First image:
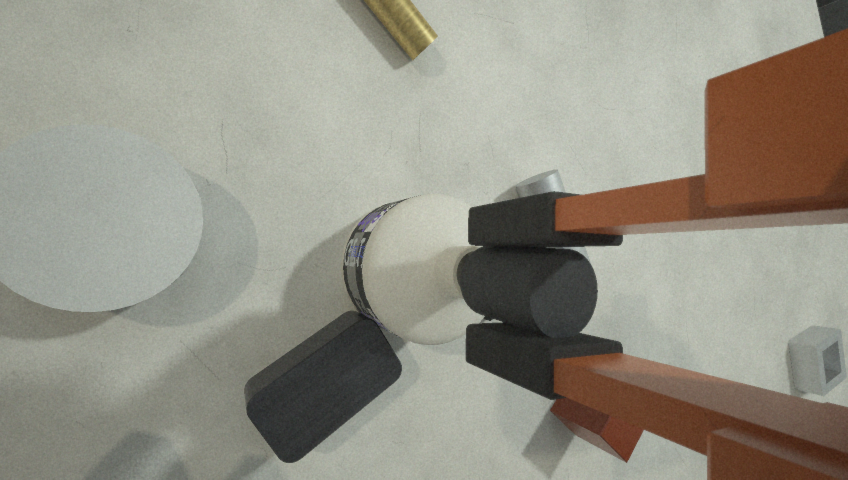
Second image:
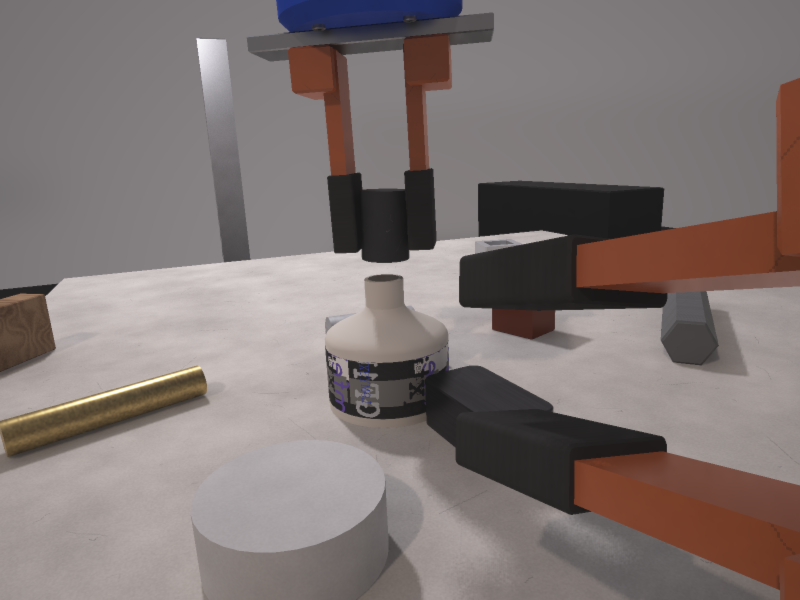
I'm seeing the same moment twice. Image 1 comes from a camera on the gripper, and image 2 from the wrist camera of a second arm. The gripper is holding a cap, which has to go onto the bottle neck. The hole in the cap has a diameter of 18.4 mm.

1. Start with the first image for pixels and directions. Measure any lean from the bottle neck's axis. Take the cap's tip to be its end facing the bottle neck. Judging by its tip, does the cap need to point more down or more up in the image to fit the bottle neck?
down
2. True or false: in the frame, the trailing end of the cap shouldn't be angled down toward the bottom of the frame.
True
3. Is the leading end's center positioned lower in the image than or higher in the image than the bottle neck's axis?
Lower
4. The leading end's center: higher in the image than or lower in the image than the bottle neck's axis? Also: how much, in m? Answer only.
0.0015 m lower
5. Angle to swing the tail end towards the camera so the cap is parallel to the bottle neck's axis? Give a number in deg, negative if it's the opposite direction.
+1
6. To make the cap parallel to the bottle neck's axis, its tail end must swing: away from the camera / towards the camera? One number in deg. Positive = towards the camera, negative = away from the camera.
+1
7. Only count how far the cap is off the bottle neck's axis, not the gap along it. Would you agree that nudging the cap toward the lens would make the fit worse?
Yes
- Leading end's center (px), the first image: (490, 280)
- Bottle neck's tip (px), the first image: (476, 273)
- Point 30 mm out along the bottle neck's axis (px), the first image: (542, 280)
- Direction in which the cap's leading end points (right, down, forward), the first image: [-0.44, -0.02, 0.90]
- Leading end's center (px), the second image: (385, 258)
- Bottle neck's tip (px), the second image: (383, 277)
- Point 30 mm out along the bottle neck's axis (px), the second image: (380, 209)
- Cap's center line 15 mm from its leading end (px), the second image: (385, 224)
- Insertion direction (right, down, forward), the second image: [0.04, 0.97, 0.25]
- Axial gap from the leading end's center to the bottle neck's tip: 0.0088 m
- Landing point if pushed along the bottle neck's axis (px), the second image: (386, 278)
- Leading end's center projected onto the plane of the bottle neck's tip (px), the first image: (474, 278)
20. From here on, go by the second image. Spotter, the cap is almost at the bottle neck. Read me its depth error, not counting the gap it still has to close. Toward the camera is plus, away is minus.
+1.0 mm
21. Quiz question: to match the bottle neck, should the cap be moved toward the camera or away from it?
Away from it
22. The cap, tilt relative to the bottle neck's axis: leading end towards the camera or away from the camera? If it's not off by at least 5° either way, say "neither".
neither
